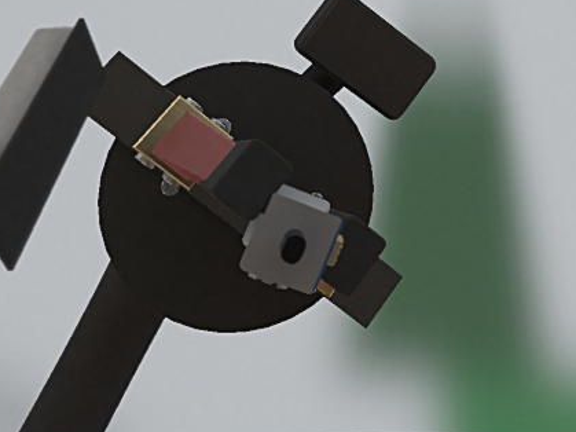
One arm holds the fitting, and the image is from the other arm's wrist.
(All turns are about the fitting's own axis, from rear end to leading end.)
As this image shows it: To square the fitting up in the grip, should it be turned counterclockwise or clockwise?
Clockwise
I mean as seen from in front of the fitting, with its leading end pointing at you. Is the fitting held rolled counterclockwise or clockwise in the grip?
Counterclockwise
